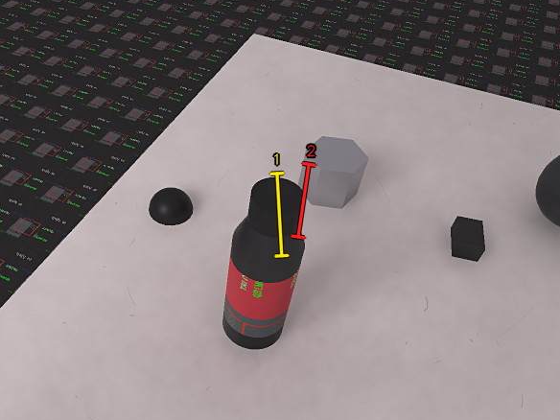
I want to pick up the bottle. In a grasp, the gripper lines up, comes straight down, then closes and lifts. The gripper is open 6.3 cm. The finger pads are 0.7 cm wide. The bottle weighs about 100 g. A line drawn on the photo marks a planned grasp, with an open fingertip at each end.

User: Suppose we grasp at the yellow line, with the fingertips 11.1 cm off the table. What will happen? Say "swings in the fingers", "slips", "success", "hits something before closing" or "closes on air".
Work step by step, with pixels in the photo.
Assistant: Open fingertips: (281, 255) and (277, 173)
Way in: clear.
The fingers overlap it by 1.0 cm from their tips.
Width at the pads: 2.7 cm
Once gripped, the pads press on it head-on.
Weight: about 100 g
Center of mass: (261, 275), 0.2 cm horizontally from the middle of where it's gripped
The pads can hold that.
Answer: success
